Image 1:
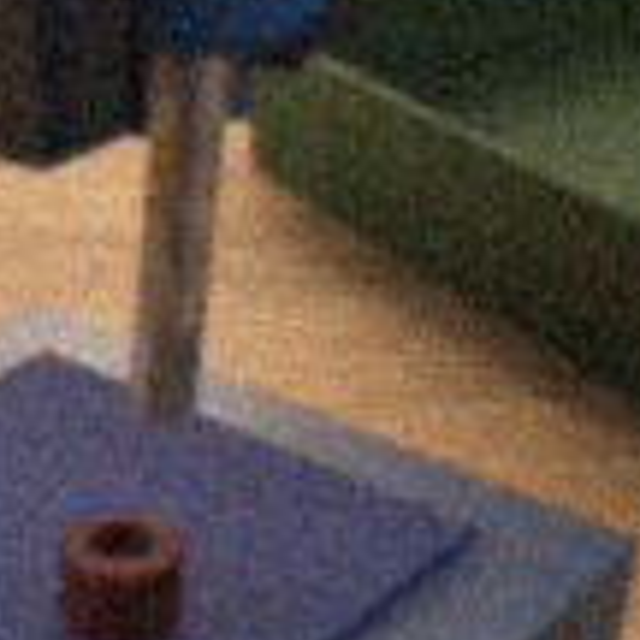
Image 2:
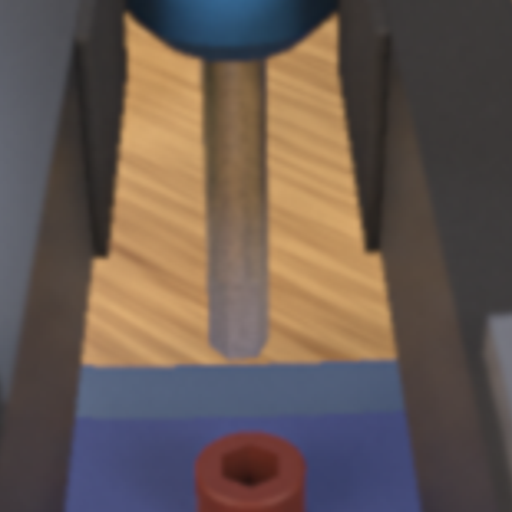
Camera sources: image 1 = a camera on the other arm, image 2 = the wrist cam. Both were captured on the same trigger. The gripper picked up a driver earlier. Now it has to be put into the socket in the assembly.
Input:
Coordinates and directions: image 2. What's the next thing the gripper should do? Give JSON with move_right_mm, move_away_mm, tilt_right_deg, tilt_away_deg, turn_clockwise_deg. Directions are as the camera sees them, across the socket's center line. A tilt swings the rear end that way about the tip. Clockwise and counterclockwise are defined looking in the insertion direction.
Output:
{"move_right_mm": 1.0, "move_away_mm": -3.1, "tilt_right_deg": 0, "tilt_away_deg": -3, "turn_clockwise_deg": -21}
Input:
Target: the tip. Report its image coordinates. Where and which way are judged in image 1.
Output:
(161, 411)
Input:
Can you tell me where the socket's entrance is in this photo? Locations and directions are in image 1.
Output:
(122, 540)
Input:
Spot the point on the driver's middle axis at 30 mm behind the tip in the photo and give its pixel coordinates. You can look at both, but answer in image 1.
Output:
(189, 99)
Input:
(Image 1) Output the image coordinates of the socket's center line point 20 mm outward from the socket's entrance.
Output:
(129, 354)
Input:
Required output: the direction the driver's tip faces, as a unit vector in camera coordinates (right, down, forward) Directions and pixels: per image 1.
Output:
[-0.03, 0.86, 0.51]
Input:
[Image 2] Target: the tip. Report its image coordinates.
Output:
(239, 345)
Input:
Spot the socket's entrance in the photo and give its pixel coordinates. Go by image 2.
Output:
(250, 465)
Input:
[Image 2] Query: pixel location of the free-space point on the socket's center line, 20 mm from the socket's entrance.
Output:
(248, 326)
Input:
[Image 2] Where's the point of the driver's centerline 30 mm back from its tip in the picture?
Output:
(234, 90)
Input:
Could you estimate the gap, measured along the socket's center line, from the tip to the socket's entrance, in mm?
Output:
15 mm
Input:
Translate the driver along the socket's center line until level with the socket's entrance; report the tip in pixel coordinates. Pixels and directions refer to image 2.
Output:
(241, 446)
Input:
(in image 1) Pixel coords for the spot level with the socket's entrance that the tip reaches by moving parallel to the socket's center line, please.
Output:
(154, 549)
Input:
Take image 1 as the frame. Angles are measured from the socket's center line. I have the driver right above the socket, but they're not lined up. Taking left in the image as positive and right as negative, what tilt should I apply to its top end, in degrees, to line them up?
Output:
2°
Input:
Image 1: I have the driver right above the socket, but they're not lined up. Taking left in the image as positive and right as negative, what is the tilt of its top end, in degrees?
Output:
-2°
